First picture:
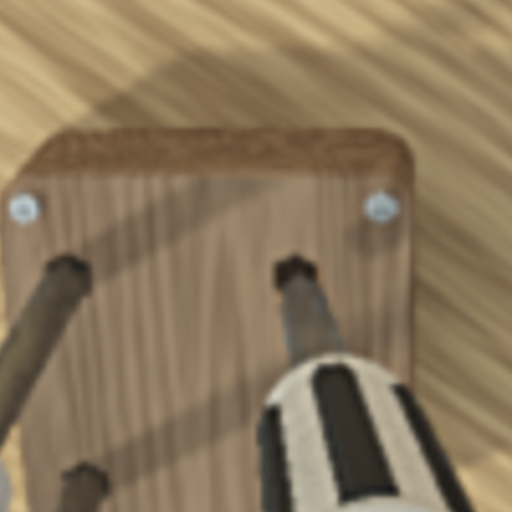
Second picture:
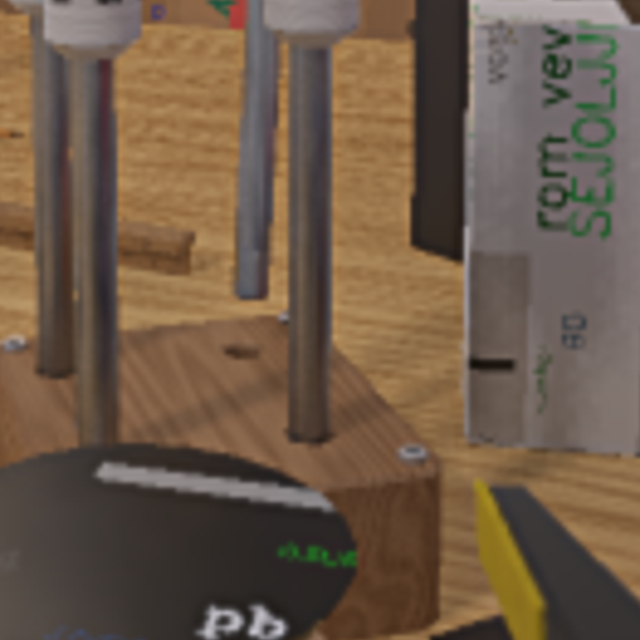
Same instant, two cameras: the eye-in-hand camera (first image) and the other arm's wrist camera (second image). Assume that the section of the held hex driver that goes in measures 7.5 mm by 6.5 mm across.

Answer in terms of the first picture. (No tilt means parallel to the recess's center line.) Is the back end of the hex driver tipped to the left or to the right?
right

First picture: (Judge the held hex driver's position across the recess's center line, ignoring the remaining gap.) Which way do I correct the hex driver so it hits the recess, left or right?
left

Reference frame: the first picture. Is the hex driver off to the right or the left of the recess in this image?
The right

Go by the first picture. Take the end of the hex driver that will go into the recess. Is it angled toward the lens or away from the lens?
Away from the lens

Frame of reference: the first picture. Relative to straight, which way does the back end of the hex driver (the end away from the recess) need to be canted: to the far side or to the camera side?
Far side

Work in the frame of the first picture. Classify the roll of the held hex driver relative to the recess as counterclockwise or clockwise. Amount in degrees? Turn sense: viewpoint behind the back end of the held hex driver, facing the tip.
Hard to tell from this view: somewhere between 24° clockwise and 5° counterclockwise. A closer look or another angle would help.
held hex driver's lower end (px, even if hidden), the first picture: [301, 297]
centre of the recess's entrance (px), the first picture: [296, 278]
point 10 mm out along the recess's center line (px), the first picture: [291, 300]
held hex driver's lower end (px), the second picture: [249, 298]
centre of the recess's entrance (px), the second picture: [243, 350]
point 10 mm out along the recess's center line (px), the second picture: [243, 302]
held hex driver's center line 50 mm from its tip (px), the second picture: [262, 48]
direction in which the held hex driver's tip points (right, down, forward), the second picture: [-0.06, 1.00, -0.06]
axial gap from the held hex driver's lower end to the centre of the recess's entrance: 0.0106 m
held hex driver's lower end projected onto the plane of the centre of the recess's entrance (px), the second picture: [249, 348]
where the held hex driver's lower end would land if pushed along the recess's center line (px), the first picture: [305, 274]
